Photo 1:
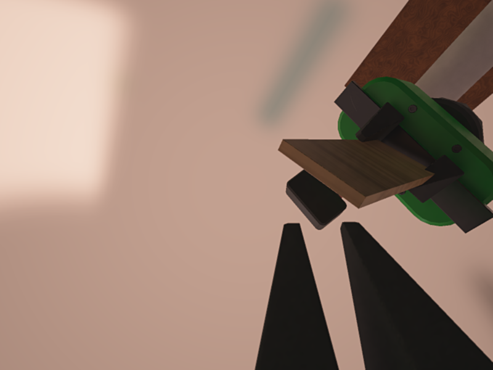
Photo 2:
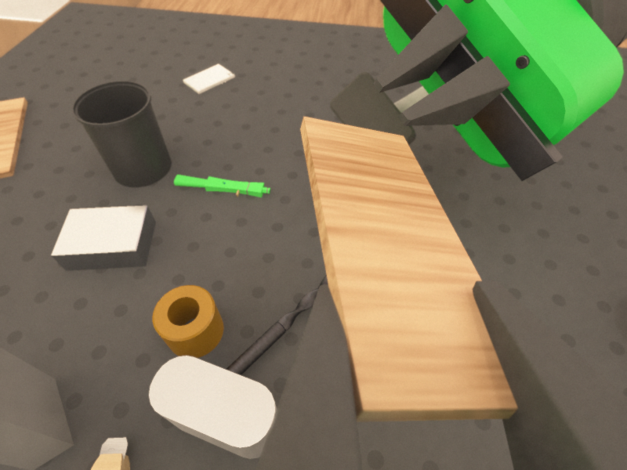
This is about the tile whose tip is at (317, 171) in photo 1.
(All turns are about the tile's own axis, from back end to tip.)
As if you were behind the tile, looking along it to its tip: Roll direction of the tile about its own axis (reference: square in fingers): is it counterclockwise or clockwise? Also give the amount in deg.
clockwise, 16.0°
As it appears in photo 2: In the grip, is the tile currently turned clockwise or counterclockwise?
clockwise
